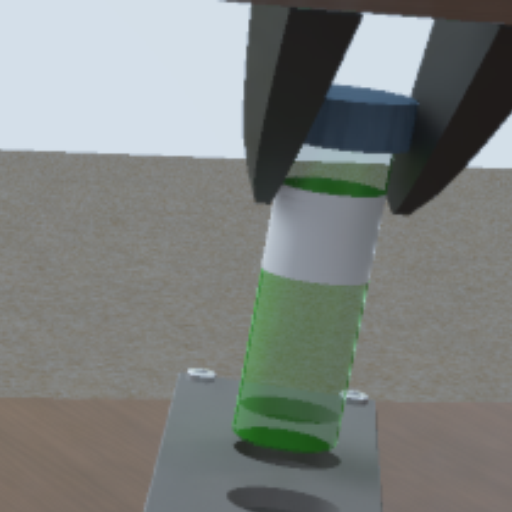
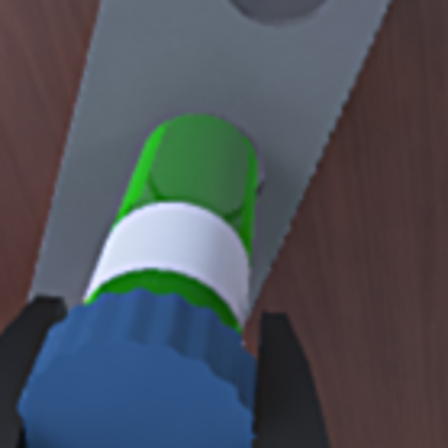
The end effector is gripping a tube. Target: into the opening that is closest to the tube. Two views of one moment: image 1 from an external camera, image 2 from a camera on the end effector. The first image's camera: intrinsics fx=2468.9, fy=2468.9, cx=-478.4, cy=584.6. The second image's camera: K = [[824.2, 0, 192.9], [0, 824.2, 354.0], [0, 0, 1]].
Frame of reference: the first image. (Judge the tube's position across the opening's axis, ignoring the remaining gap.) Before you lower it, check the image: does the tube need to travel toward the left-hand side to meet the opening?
No
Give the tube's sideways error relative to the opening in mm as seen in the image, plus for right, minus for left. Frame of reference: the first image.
-1.3 mm
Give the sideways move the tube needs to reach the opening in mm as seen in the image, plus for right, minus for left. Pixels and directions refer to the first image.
+1.3 mm
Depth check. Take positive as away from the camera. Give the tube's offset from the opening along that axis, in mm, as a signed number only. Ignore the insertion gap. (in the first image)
+1.3
